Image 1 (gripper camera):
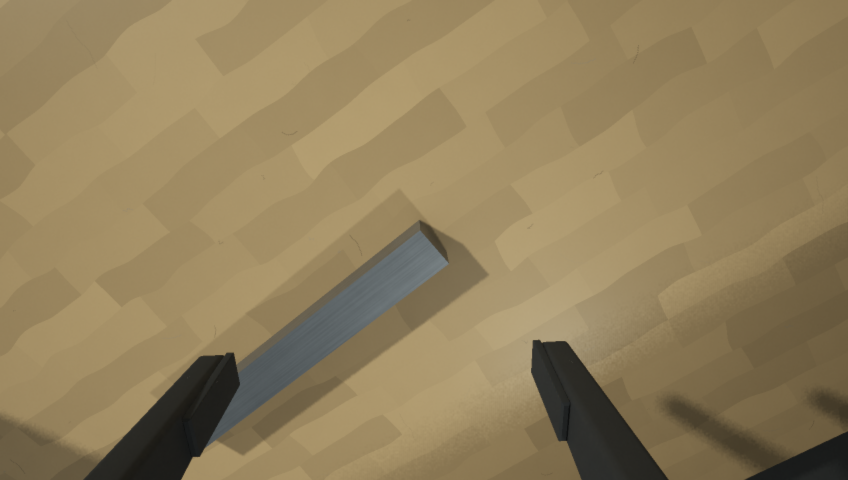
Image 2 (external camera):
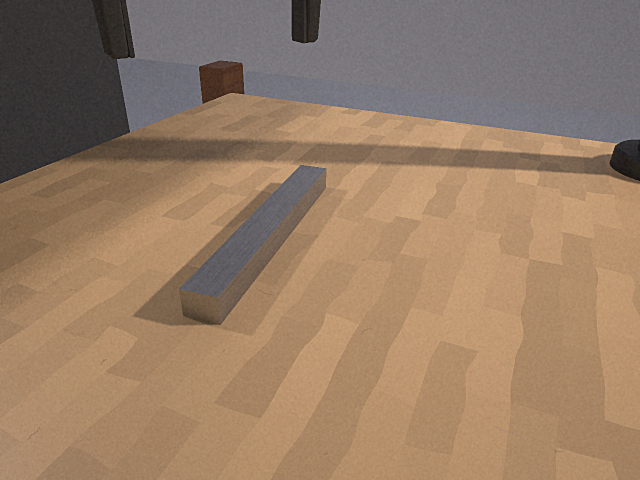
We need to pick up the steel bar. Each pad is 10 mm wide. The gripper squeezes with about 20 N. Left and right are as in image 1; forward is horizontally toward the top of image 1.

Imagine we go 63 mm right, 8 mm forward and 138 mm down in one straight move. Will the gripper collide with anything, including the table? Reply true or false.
false
